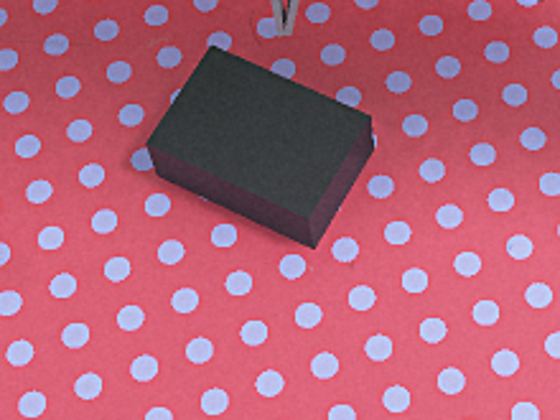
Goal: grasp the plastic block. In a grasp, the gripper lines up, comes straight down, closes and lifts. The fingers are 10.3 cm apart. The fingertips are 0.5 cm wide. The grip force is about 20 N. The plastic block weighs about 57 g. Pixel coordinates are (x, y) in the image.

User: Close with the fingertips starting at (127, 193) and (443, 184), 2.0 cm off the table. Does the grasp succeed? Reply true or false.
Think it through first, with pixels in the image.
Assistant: Way in: clear.
The fingers overlap it by 0.5 cm from their tips.
They meet a corner or a slope.
That's too steep for friction to hold.
Answer: false
